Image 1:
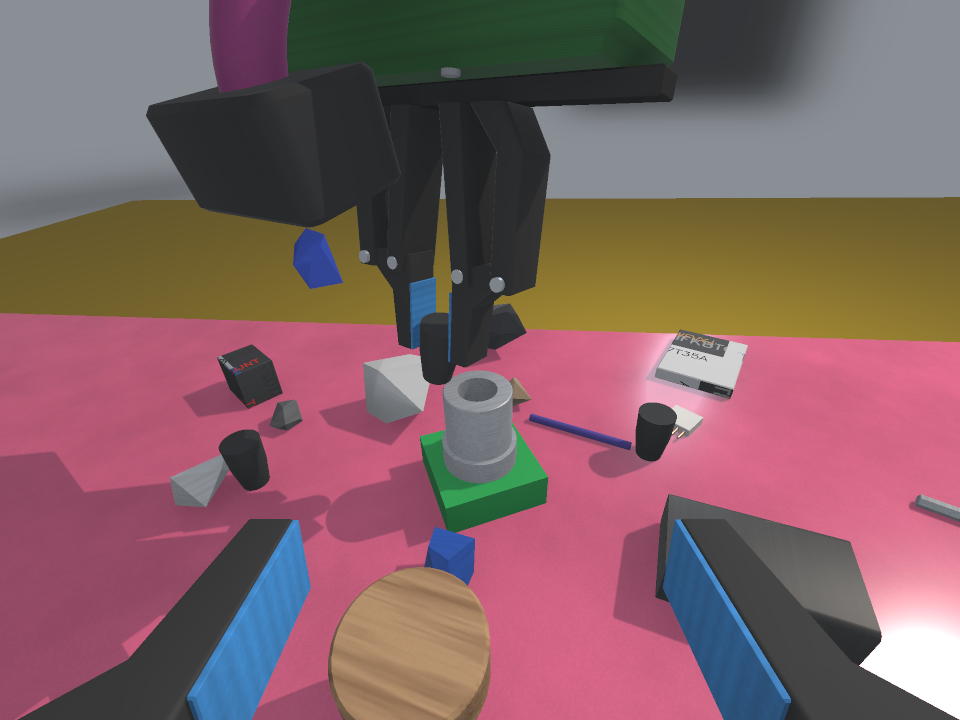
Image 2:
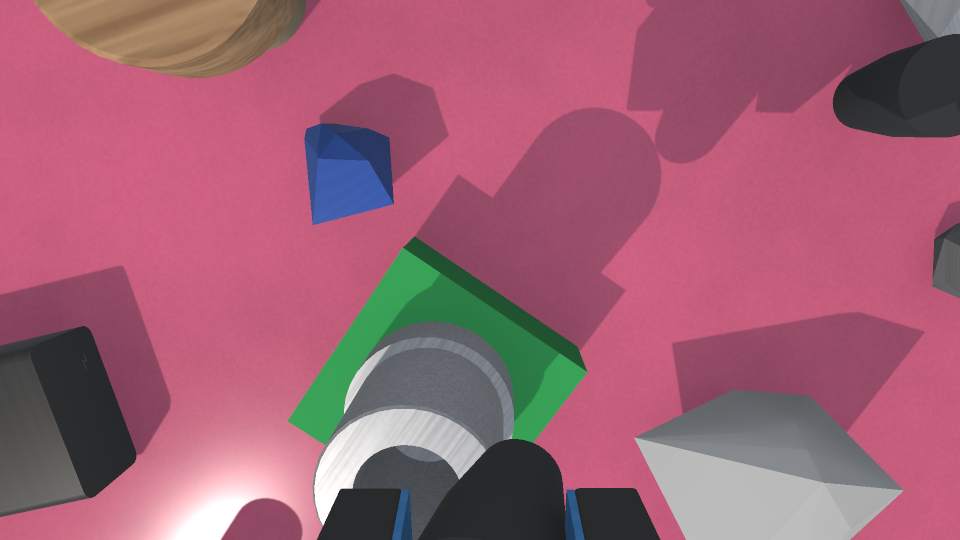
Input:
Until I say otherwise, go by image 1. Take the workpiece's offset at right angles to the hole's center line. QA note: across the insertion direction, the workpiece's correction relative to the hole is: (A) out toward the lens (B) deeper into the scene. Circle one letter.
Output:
A

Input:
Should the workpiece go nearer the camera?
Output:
Yes

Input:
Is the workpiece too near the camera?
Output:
No

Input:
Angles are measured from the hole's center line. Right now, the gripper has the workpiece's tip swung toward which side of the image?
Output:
Left

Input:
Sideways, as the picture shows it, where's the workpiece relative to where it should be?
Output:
Too far left

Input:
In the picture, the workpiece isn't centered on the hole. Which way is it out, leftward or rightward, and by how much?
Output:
Leftward, 16 mm

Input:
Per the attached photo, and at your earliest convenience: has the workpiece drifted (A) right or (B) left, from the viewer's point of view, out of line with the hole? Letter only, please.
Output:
B

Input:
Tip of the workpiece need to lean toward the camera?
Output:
Yes

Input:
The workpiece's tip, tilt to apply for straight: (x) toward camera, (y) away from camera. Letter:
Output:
x

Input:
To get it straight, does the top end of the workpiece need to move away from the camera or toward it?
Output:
Away
